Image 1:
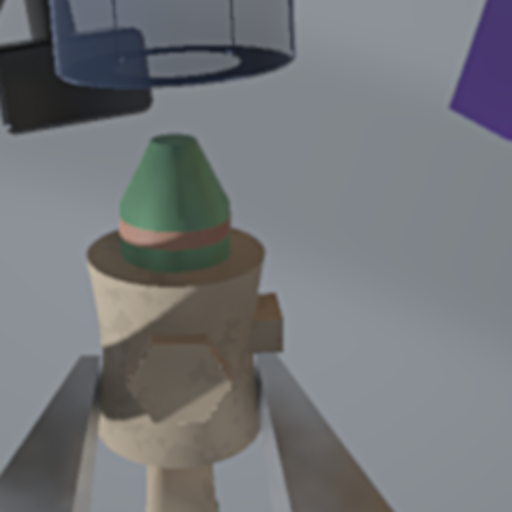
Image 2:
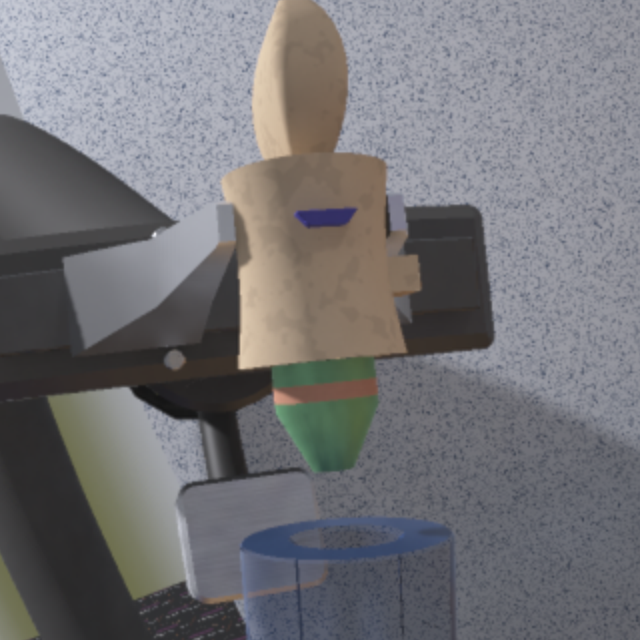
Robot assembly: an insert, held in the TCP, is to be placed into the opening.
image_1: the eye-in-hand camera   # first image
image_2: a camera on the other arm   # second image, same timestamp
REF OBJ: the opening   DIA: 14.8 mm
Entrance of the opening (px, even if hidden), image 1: [176, 63]
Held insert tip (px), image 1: [173, 139]
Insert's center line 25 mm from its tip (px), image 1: [177, 319]
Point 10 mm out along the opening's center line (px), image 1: [181, 141]
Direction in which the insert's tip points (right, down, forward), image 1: [-0.01, -0.98, -0.22]
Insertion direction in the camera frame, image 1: [-0.06, -0.97, -0.23]
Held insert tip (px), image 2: [333, 469]
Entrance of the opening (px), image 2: [346, 535]
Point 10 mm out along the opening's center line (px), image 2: [342, 464]
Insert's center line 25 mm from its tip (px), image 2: [315, 289]
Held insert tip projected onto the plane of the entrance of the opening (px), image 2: [337, 534]
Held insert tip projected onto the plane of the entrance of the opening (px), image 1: [168, 66]
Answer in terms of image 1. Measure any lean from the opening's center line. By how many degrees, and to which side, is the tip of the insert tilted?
2.8° to the right
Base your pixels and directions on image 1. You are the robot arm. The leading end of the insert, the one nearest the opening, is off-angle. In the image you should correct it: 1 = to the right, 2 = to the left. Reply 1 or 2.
2
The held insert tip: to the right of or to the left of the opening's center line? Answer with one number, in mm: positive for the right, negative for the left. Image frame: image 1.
-0.9
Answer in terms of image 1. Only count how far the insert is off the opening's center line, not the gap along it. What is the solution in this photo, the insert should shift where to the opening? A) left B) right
B
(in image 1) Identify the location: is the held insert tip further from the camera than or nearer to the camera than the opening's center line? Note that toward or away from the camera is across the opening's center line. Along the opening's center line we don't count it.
Nearer
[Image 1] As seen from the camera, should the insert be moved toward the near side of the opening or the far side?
far
